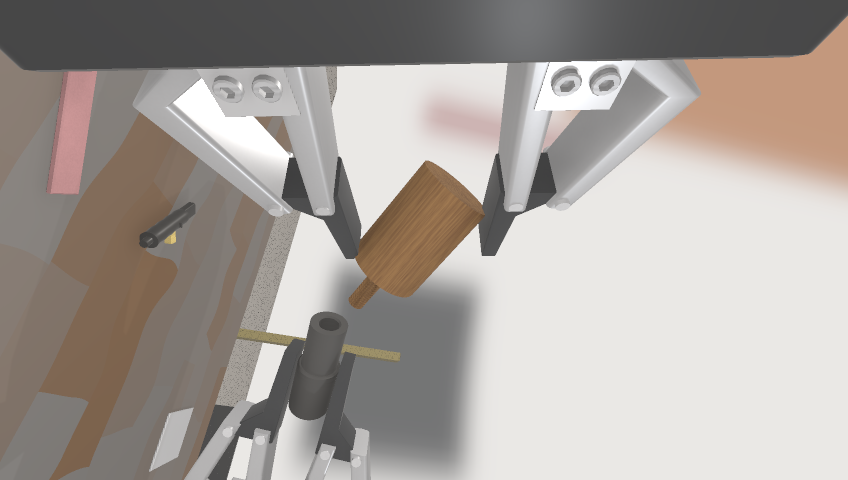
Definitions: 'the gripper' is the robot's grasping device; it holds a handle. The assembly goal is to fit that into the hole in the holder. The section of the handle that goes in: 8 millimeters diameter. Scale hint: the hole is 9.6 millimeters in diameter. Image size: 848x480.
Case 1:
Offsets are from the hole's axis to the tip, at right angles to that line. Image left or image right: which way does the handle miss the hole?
Image right
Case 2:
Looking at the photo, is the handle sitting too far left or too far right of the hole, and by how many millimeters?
Too far right, 9.1 mm
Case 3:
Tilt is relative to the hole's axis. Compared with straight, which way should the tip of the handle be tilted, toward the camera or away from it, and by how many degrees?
Toward the camera, 2°
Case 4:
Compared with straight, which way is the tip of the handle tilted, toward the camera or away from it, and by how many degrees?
Away from the camera, 2°
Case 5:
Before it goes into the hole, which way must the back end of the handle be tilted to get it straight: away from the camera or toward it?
The back end must be tilted 2° away from the camera.
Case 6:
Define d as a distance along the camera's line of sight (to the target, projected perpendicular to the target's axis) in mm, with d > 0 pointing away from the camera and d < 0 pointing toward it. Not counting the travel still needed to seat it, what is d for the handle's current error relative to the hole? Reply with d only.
2.3
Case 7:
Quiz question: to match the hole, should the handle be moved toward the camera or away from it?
Toward it
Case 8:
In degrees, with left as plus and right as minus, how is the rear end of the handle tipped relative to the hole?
-22°
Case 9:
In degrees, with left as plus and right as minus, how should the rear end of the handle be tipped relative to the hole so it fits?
+22°
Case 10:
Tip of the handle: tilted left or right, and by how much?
Left by 22°
